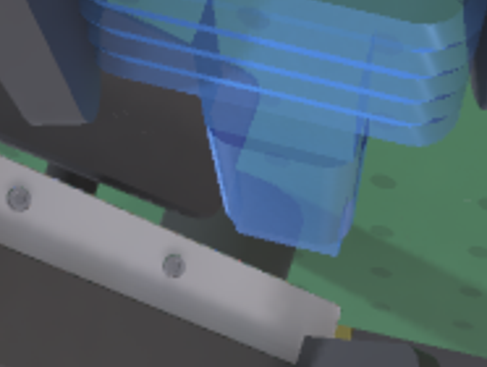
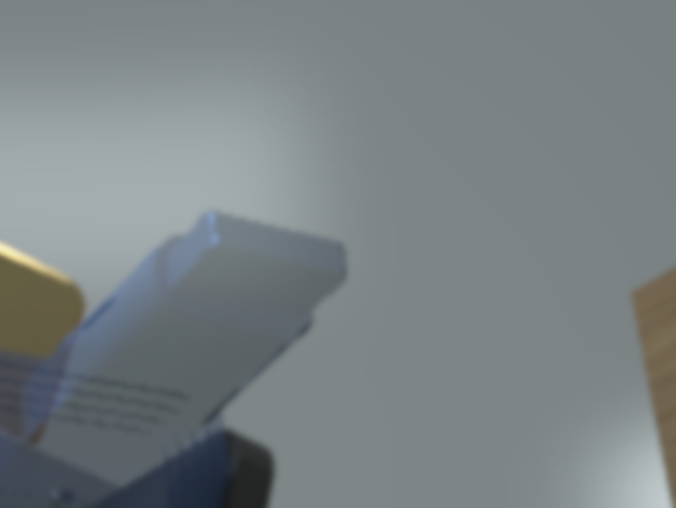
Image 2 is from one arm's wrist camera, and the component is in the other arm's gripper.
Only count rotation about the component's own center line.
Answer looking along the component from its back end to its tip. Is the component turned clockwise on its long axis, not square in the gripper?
yes
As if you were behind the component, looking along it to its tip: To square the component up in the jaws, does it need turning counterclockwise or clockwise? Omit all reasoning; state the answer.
counterclockwise
